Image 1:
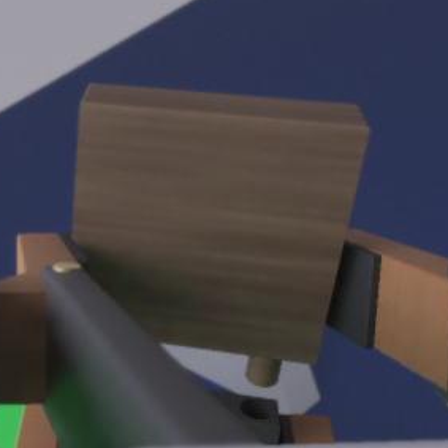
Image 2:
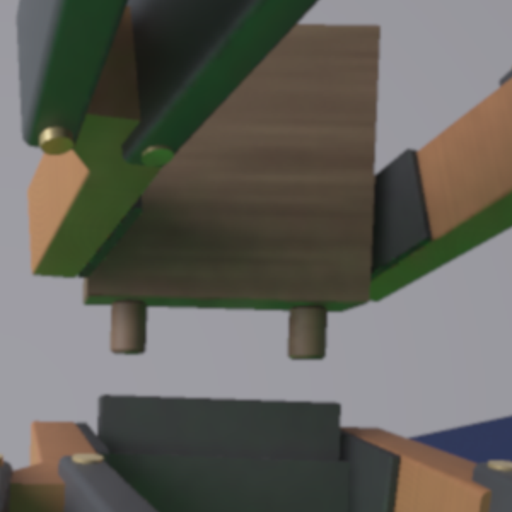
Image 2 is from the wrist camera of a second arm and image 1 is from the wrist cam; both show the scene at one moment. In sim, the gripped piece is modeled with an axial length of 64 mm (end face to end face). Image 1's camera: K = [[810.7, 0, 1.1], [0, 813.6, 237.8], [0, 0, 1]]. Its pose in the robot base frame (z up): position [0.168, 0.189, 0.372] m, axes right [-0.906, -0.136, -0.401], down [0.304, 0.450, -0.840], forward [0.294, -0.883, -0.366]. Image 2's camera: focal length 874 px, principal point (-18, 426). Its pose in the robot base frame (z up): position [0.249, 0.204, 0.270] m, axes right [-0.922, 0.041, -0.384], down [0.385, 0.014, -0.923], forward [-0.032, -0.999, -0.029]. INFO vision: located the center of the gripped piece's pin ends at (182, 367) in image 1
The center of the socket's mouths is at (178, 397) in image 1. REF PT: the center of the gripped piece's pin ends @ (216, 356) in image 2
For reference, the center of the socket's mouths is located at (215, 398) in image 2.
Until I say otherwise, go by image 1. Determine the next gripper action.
It's lined up and straight, so guide it straight in.

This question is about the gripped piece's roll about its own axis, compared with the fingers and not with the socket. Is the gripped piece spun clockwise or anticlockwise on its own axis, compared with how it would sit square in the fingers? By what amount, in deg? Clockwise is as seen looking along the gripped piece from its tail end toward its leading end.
16.6° clockwise
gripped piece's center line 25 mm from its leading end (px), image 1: (195, 274)
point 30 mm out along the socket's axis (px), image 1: (194, 288)
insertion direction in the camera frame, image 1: [-0.01, 0.89, 0.46]
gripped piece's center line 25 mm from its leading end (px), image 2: (221, 231)
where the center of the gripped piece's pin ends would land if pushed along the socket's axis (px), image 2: (214, 398)
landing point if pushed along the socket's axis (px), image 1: (178, 397)
